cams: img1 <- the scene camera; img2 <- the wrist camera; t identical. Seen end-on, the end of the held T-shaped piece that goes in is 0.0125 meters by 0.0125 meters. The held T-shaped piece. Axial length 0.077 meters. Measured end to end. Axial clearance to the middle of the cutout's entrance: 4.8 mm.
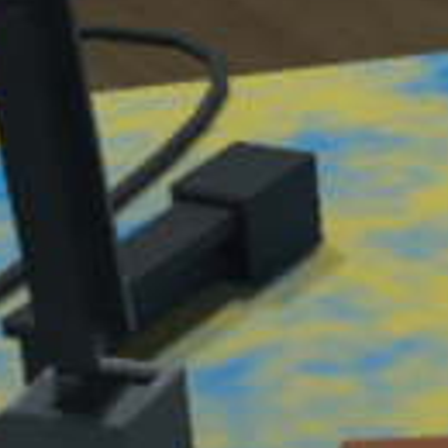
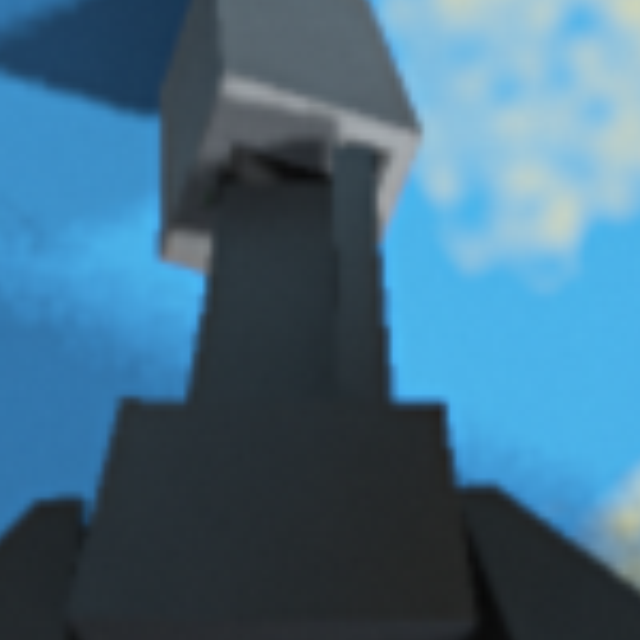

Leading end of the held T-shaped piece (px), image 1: (82,354)
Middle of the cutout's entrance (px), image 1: (92,388)
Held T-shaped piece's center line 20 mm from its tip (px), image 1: (56,220)
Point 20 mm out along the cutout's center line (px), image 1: (74,249)
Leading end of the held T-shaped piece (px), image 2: (297,212)
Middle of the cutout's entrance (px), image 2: (290,200)
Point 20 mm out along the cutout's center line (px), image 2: (306,296)
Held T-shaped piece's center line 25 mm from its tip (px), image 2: (292,331)
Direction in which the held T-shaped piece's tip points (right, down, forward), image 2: [0.07, -0.26, 0.96]
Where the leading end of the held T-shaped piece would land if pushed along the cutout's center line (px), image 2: (293,191)
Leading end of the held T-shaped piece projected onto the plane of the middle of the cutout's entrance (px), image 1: (87,387)

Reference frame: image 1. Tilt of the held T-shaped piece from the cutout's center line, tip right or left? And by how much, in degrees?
3.4 deg right

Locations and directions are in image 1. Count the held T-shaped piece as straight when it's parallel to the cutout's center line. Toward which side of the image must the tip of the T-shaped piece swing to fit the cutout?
Left

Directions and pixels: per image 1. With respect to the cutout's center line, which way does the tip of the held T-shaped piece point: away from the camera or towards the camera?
Away

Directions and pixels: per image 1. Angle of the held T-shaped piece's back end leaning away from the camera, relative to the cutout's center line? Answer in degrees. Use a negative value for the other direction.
-4.0

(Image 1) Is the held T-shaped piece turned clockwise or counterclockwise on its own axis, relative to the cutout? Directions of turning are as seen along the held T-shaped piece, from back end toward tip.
Counterclockwise

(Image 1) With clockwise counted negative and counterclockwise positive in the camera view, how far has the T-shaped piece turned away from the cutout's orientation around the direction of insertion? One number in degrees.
+19.5°

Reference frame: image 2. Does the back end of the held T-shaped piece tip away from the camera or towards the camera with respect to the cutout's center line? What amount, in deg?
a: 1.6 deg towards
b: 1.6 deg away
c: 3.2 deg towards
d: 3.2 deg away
c

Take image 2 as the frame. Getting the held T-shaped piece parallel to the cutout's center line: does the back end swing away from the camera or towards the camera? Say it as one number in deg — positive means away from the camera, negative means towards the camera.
3.2
